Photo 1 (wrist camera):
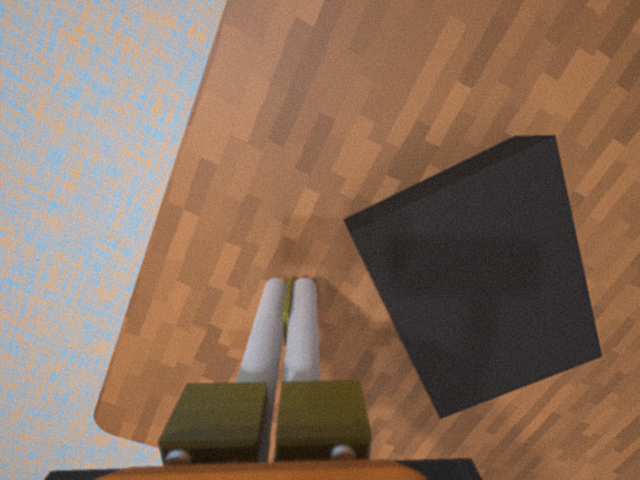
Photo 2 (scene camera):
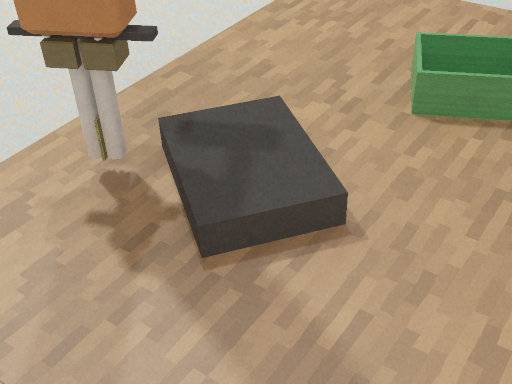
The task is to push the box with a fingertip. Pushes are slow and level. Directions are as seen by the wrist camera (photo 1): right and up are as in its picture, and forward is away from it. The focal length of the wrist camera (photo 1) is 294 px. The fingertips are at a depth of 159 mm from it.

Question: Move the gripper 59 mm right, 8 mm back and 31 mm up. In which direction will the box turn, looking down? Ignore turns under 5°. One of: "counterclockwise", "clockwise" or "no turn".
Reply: clockwise
